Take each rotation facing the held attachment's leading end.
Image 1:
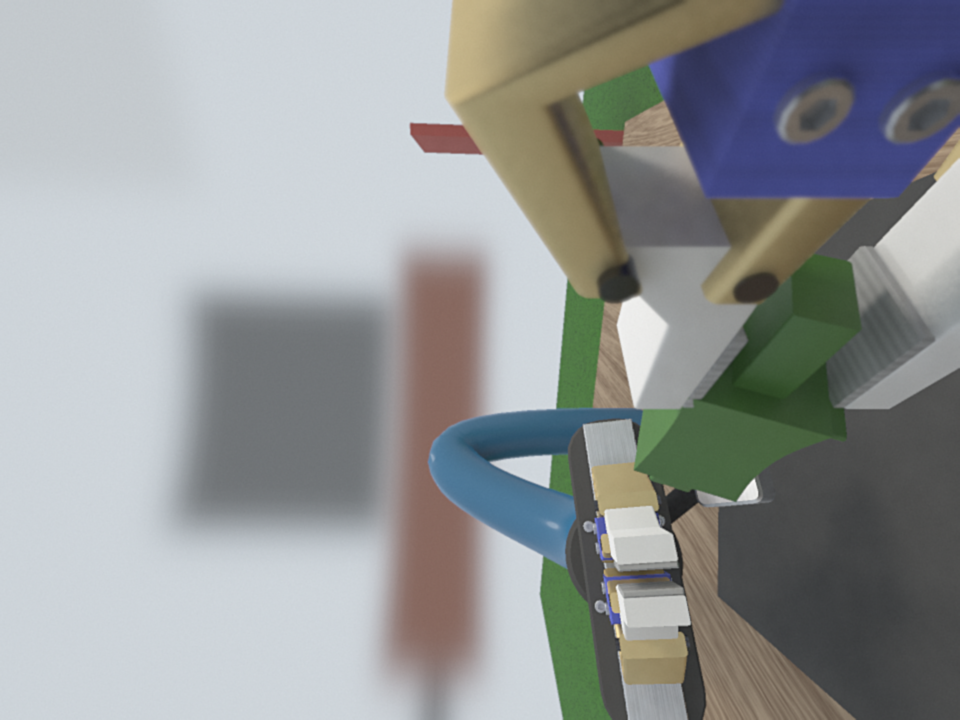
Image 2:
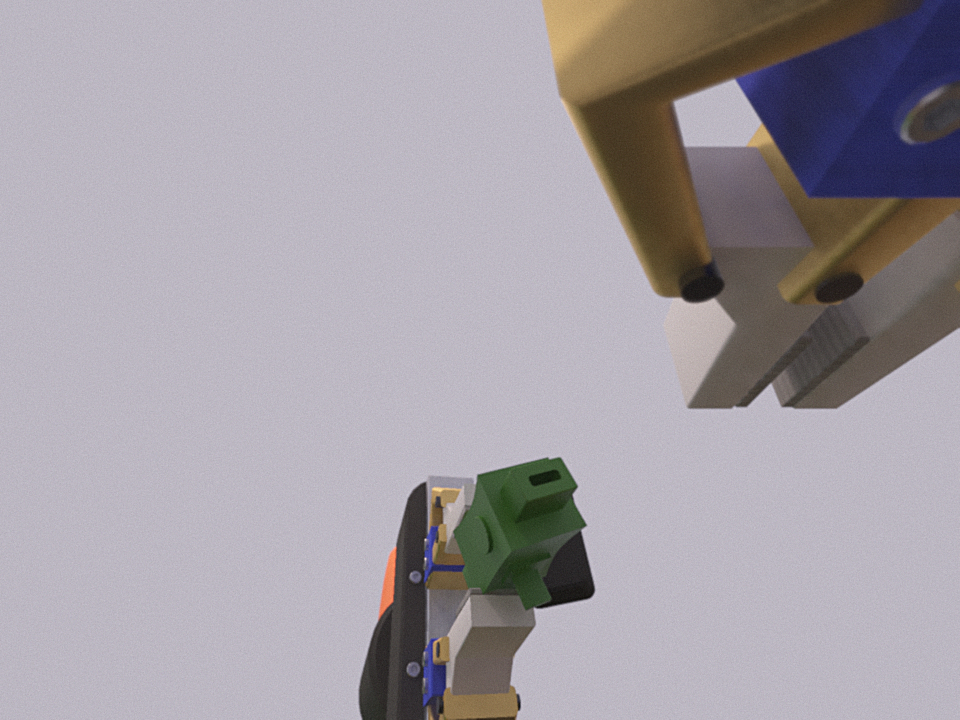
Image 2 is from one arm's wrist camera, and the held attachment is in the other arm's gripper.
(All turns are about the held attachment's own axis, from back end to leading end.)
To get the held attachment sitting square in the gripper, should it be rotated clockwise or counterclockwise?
clockwise
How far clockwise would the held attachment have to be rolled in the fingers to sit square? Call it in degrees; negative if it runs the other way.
19
